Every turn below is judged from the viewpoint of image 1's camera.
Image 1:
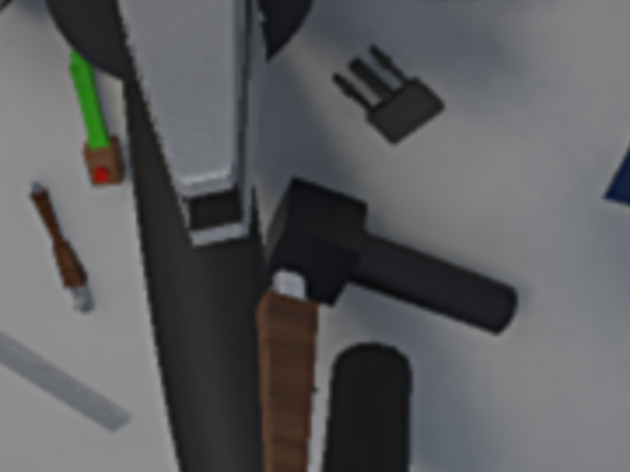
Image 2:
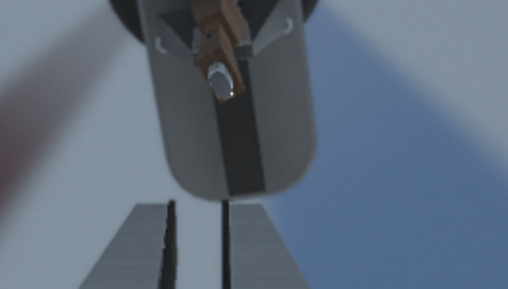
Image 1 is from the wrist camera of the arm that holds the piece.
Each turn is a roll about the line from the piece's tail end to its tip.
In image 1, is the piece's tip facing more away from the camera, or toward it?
away
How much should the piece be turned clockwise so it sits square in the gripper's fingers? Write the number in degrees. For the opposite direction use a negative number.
-20
